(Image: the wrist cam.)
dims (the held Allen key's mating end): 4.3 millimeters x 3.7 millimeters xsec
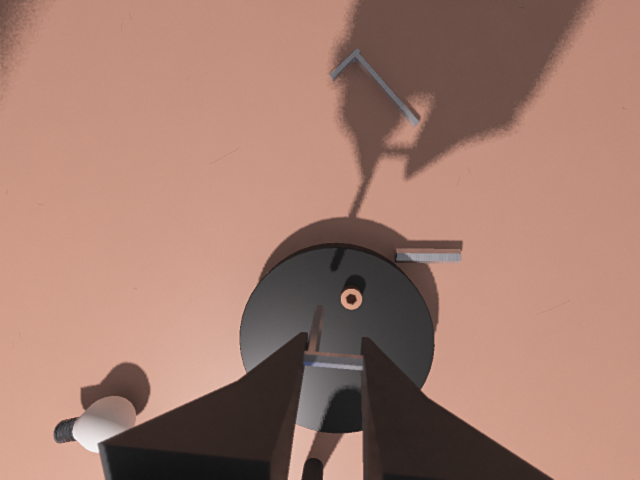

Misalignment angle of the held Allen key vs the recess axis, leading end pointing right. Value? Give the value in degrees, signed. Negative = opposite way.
-0.3
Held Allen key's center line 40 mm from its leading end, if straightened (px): x=311, y=349
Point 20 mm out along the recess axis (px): x=352, y=313
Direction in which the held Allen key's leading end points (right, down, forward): [0.06, -0.13, 0.99]
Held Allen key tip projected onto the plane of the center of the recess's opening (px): x=321, y=301
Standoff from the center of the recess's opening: 11 mm
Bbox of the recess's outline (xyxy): [346, 294, 356, 304]
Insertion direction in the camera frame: [0.06, -0.12, 0.99]
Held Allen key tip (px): x=320, y=308

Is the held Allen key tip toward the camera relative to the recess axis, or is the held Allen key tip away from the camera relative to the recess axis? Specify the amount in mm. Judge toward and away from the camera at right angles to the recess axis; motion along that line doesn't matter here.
Away, 2 mm

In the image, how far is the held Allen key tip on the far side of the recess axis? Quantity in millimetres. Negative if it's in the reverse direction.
2
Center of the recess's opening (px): x=351, y=299
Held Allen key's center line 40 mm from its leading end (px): x=312, y=350
